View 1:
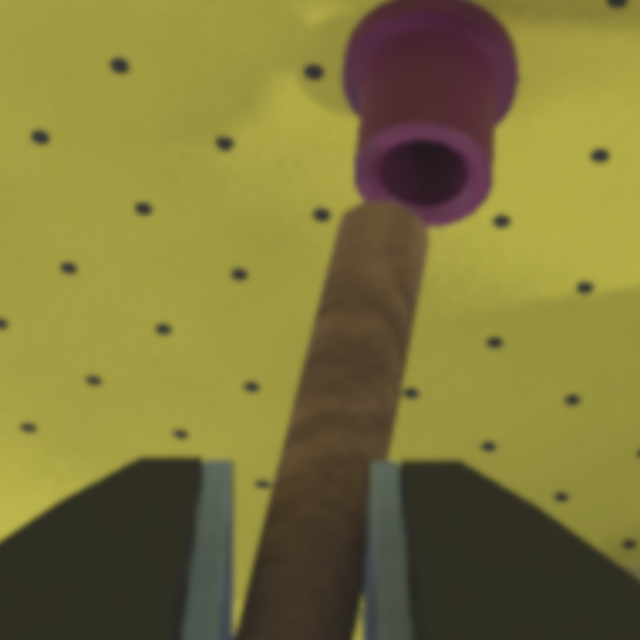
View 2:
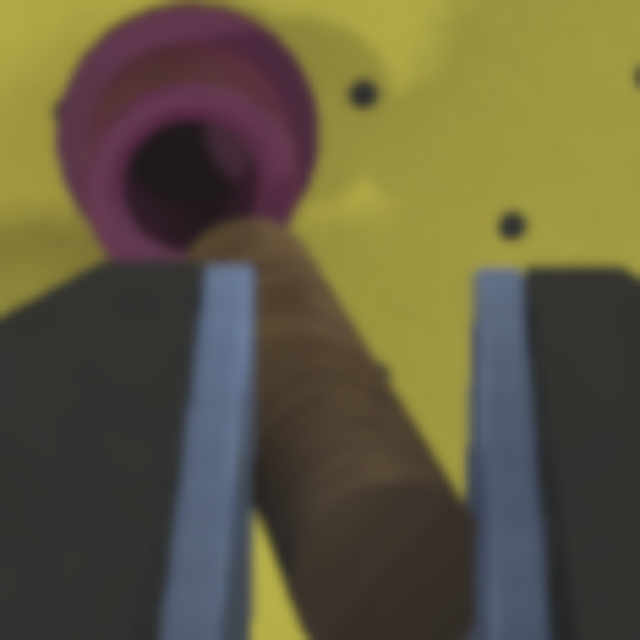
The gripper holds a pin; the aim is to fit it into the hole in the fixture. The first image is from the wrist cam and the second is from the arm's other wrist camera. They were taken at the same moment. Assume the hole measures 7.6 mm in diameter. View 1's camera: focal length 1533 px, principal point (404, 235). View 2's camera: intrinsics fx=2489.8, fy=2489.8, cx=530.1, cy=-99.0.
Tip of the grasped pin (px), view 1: (383, 235)
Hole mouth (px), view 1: (422, 180)
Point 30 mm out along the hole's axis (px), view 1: (402, 466)
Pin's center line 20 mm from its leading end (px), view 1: (338, 437)
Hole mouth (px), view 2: (191, 189)
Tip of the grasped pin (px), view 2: (248, 287)
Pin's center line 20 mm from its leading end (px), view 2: (304, 401)
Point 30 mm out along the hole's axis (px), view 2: (199, 353)
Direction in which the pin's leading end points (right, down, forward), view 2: [-0.23, -0.10, 0.97]
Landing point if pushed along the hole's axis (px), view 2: (242, 238)
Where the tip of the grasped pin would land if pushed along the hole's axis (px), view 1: (391, 152)
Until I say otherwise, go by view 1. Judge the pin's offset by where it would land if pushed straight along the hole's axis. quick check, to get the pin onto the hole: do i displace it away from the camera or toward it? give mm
away from the camera, 2.8 mm
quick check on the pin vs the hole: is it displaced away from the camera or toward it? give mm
toward the camera, 2.8 mm
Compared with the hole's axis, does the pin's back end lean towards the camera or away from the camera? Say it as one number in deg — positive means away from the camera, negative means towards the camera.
1
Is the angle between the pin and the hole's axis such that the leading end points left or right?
Right
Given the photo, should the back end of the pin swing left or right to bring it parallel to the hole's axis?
Right
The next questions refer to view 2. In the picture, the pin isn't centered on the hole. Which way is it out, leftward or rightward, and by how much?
Rightward, 2.7 mm
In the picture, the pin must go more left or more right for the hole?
More left
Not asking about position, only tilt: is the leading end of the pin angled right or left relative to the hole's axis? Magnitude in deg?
5° left
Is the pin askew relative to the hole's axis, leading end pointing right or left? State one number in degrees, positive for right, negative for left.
-5
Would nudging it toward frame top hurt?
No
